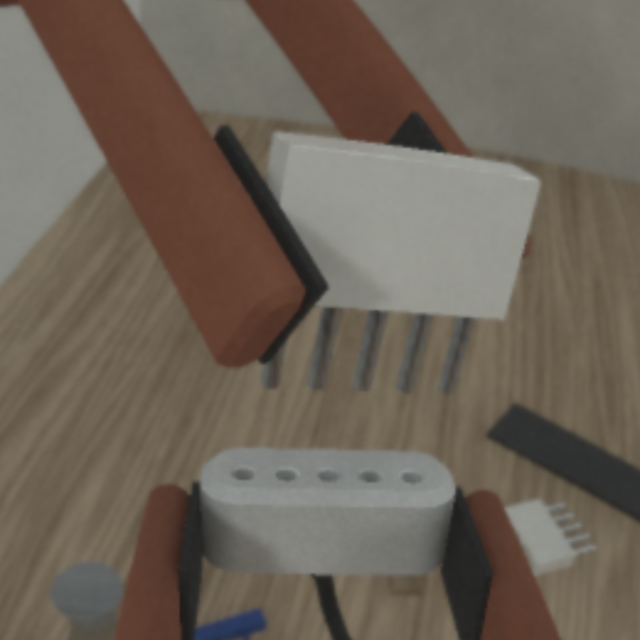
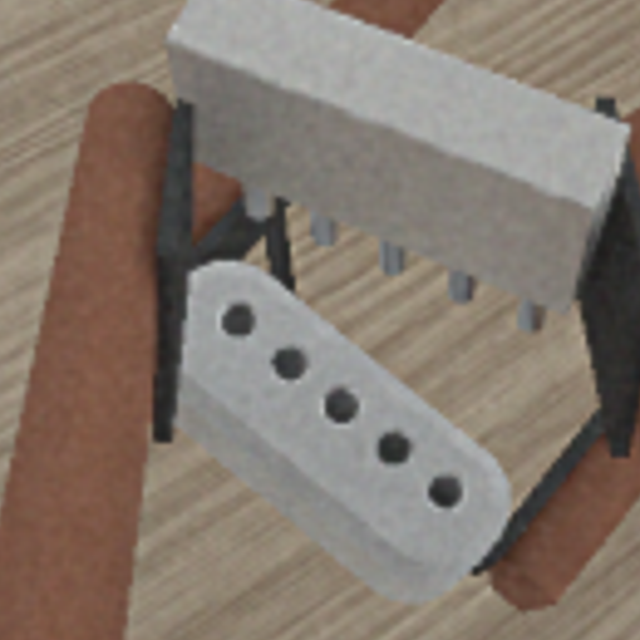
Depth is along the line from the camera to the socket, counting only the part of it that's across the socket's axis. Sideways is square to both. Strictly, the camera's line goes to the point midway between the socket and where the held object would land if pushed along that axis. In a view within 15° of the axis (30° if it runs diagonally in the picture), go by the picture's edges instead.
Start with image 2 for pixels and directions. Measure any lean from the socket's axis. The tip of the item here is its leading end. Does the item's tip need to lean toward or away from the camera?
It needs to lean away from the camera.

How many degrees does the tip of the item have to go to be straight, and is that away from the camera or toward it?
2°, away from the camera

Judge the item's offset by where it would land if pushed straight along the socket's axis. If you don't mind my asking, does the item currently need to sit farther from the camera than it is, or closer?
closer

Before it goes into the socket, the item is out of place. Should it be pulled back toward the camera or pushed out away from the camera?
Pulled back

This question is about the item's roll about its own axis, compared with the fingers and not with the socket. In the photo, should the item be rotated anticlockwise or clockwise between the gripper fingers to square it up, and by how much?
It should be rotated 24° anticlockwise between the fingers.

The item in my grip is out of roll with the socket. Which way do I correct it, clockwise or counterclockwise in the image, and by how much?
Clockwise, by 14°.

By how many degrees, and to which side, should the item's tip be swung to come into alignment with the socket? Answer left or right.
8 degrees, left

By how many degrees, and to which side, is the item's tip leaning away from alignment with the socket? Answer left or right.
8 degrees, right
